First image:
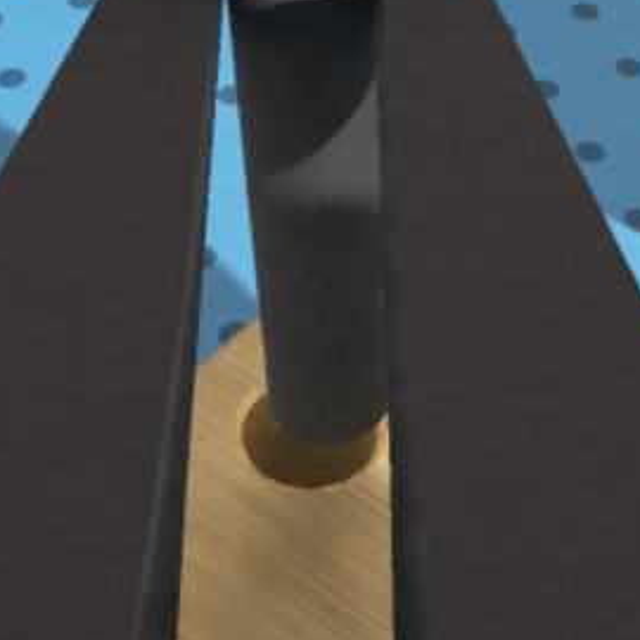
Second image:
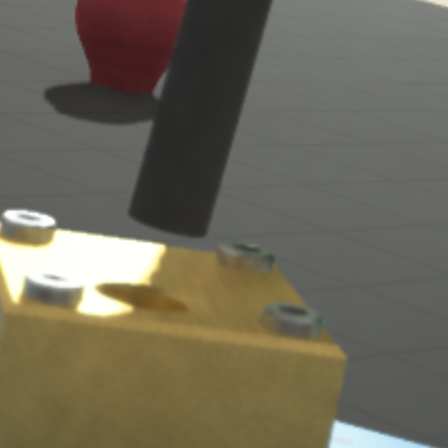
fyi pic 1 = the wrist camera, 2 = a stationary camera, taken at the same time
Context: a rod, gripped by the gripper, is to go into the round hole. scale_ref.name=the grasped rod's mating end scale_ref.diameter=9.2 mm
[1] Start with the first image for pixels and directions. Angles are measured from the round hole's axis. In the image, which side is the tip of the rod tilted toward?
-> Right
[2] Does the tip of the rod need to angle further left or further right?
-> Further left
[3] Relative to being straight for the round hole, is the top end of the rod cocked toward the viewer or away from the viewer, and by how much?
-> Toward the viewer, 3.4°
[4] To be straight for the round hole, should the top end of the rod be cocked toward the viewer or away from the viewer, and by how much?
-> Away from the viewer, 3.4°
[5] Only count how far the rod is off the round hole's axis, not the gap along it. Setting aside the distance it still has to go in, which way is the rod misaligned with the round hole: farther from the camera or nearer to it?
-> Nearer
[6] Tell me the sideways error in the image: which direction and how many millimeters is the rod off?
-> Right, 1.4 mm
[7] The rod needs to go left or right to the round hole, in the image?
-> Left
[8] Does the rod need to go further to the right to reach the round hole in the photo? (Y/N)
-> N
